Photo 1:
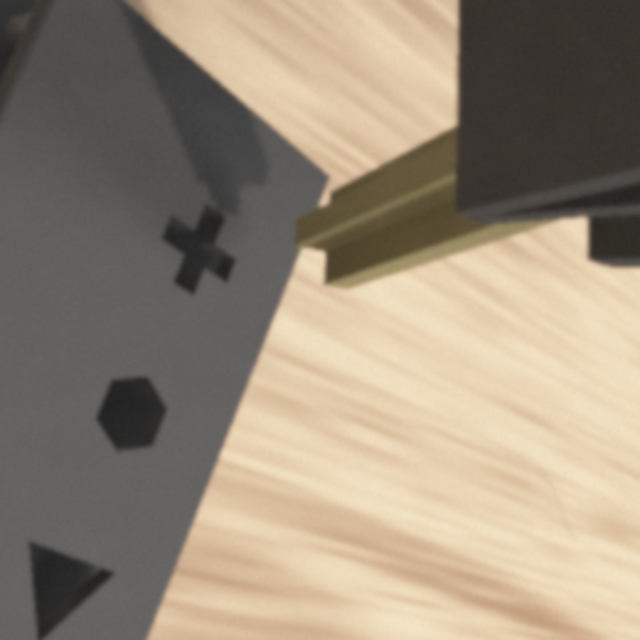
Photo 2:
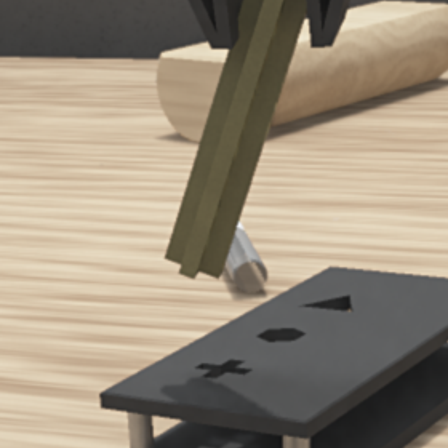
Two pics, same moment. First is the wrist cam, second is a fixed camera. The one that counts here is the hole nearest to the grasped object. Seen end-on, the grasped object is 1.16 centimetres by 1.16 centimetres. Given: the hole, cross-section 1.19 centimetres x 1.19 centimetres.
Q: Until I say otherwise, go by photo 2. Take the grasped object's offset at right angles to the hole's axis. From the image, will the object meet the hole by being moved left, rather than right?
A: No
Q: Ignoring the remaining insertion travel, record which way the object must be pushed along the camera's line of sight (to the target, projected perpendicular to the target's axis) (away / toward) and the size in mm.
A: Away, 1.2 mm
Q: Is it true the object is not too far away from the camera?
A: Yes
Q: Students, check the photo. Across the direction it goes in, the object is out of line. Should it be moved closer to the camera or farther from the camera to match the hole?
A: Farther
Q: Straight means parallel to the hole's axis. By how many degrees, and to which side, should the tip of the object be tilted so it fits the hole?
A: 19° to the right
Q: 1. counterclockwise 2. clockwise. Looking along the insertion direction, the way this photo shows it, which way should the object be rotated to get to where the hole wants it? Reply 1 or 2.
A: 2
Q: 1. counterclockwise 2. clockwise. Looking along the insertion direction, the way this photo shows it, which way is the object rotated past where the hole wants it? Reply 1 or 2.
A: 1
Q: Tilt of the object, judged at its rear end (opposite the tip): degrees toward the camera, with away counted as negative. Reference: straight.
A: 11°
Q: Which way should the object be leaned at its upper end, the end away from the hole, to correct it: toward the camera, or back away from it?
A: Back away from it
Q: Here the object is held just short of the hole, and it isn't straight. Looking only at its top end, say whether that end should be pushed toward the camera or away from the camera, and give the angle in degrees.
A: Away from the camera, 11°
